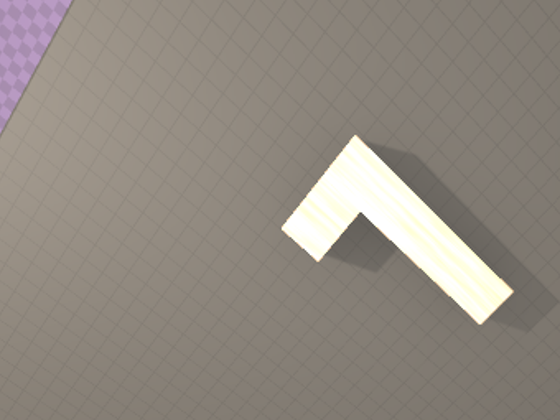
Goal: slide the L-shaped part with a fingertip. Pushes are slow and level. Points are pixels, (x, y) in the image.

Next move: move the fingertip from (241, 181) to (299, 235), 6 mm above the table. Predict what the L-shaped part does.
It slides, and turns counterclockwise by about 15° (seen from above).
